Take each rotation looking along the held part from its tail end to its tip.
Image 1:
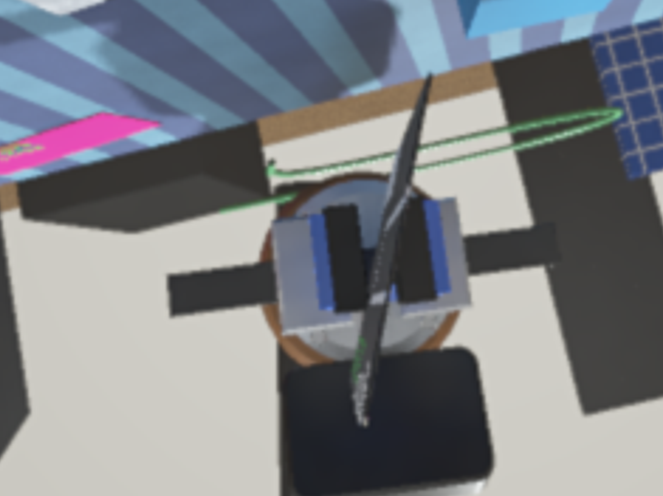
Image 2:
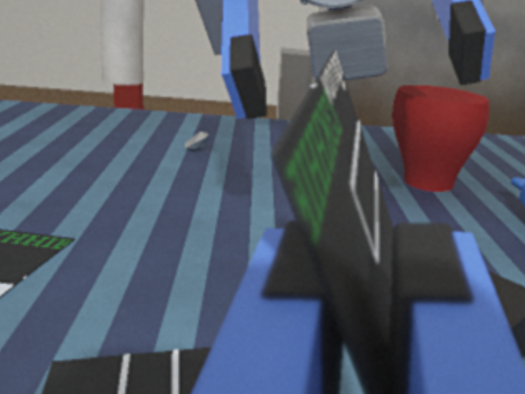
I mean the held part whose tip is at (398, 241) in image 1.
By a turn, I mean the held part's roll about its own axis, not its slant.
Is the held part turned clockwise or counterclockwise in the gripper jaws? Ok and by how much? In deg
counterclockwise, 18.5°
